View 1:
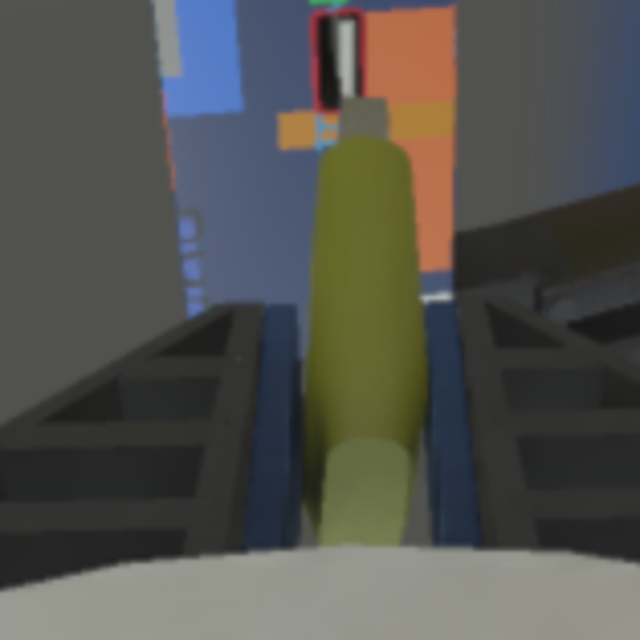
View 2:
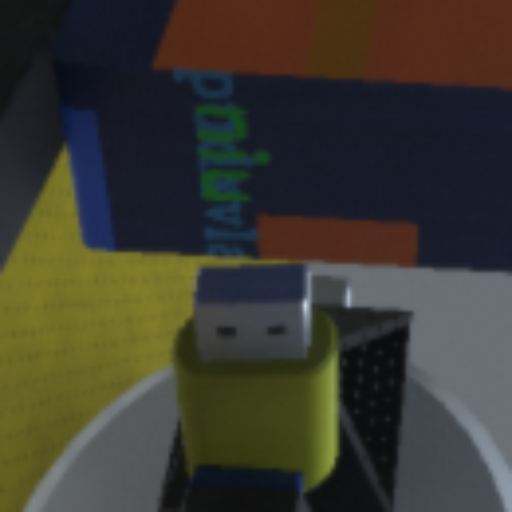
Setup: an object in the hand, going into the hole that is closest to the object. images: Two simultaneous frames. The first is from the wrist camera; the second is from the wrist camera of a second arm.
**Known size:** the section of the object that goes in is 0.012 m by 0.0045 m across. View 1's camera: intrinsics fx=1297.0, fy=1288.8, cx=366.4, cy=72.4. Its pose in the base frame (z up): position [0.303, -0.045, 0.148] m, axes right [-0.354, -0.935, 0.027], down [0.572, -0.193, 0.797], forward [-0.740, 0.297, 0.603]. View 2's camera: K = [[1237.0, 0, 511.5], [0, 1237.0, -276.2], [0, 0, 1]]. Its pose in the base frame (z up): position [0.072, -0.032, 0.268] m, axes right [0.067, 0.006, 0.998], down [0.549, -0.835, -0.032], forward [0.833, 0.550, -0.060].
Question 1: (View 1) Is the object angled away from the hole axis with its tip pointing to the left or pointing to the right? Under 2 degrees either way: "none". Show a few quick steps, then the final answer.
Tip at (359, 148)
30 mm back along its center line: (362, 355)
If it were straight, that would be at (401, 360)
The difference has a component of 37.9 px to the left
At about 13.0 px/mm, that's 37.9 / 13.0 = 2.9 mm
Its tail end leans asin(2.9 / 30) = 6° that way, so its tip points to the right
Answer: Right
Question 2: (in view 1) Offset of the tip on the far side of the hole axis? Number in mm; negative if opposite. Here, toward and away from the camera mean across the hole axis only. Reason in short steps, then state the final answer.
View 1: tip at (359, 148), hole at (339, 62)
View 2: tip at (251, 282), hole at (268, 143)
Let g be the gap along the axis, d the offset away from view 1's camera, and s the offset to the right in view 1
s ≈ 0.3 mm
In view 1 it looks 8.6 mm out along the axis: 0.5 g + 0.87 d = 8.6
In view 2 it looks -2.5 mm across the axis (right is positive): 0.94 d - 0.35 s = -2.5
Solving: g = 21.6 mm, d = -2.5 mm
Answer: -2.5
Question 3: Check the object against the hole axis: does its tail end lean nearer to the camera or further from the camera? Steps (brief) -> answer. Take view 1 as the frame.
If it were straight, the object would be seen about 34° from end-on
It's seen about 32° from end-on
Its tail end leans 34 - 32 = 2° nearer to the camera, so its tip points further from the camera
Answer: Nearer
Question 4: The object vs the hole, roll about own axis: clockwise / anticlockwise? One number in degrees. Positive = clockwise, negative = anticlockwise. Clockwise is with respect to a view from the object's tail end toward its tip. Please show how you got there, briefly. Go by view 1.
Across its tip, its midline runs from (336, 147) to (382, 150)
Matched to the hole, that would run from (336, 149) to (382, 148)
So it's rolled about 6° clockwise
Answer: 6
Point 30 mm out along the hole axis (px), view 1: (370, 221)
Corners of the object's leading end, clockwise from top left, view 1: (340, 93), (387, 96), (377, 200), (331, 198)
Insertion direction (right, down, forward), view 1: [-0.11, -0.50, 0.86]
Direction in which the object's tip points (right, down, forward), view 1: [-0.01, -0.48, 0.88]
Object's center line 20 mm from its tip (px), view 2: (257, 377)
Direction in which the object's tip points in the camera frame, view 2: [0.08, -0.81, -0.57]
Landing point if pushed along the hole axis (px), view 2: (242, 141)
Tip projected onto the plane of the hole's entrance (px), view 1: (338, 43)
